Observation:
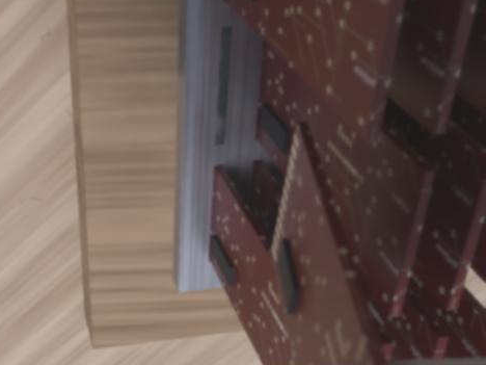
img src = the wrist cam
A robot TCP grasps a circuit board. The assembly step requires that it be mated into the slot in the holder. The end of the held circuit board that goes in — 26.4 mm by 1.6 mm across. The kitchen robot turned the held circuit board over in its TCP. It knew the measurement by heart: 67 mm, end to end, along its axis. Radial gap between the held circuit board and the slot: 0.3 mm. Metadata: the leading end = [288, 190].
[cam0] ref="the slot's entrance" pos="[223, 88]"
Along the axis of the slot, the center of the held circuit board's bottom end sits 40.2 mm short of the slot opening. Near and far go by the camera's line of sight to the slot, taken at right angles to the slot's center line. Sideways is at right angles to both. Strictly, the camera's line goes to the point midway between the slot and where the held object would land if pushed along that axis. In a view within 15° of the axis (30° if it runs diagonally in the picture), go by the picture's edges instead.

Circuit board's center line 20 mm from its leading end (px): [306, 263]
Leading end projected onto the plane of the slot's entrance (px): [216, 93]

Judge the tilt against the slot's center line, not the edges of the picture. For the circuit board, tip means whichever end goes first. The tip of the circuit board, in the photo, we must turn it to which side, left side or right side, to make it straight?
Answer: left

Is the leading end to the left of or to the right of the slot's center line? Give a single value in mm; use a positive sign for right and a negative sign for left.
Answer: -1.7

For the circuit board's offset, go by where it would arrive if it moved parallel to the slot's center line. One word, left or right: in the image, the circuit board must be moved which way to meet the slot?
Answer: right

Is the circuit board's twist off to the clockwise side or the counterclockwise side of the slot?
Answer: clockwise

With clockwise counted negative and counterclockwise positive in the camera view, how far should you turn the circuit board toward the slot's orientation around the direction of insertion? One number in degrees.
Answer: +3°
